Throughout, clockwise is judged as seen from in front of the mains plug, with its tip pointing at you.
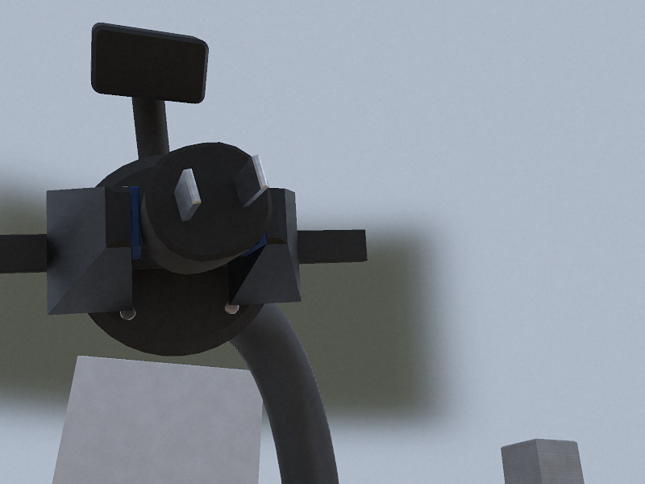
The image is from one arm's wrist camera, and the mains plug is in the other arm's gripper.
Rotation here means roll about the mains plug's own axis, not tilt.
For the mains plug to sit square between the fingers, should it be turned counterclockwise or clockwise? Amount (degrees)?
13° clockwise
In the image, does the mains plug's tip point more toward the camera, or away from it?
Toward
